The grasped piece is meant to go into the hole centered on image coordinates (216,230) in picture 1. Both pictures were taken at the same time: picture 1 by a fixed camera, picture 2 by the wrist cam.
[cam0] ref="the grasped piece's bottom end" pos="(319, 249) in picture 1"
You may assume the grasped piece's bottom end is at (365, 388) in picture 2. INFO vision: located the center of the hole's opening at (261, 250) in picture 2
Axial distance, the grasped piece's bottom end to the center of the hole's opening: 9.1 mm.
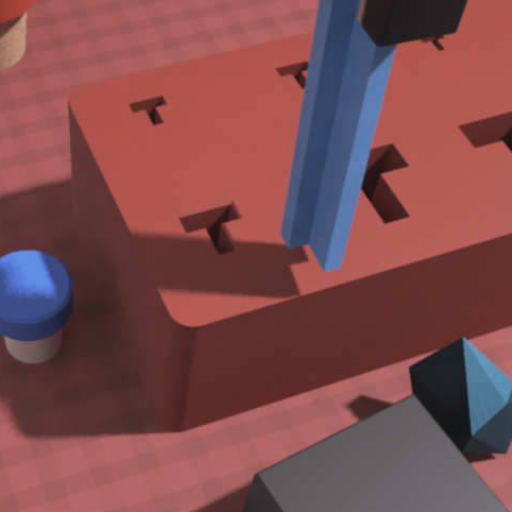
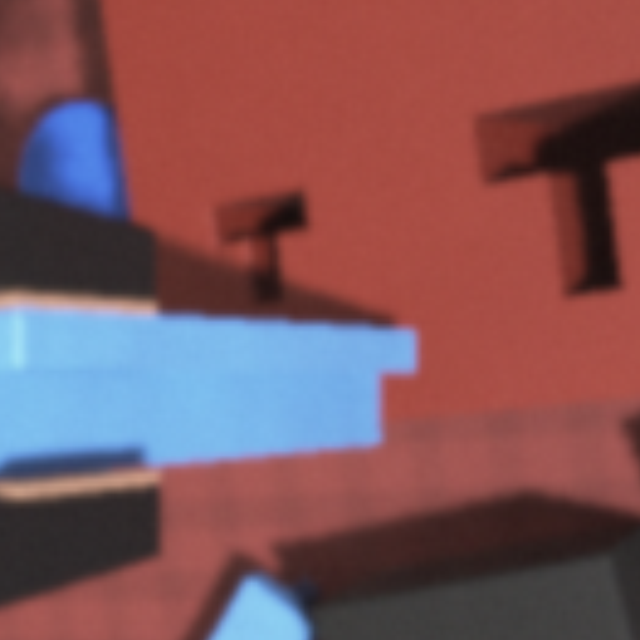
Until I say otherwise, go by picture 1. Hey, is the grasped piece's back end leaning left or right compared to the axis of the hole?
Left
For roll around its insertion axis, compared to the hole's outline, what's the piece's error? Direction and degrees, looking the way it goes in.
Clockwise 5°
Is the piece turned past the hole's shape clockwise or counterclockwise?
clockwise
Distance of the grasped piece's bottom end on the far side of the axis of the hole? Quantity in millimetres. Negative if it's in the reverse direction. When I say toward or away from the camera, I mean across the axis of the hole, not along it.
-7.4
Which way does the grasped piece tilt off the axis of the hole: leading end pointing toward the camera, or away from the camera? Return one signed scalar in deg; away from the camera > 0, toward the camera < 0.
-4
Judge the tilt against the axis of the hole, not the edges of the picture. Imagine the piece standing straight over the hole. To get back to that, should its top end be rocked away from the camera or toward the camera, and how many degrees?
Toward the camera, 4 degrees.
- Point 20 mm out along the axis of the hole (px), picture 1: (224, 174)
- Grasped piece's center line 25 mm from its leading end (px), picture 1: (337, 169)
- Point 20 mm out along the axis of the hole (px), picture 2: (194, 254)
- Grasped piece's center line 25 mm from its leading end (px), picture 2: (280, 390)
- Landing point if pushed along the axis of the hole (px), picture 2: (391, 381)
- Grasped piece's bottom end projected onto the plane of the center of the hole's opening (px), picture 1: (312, 273)
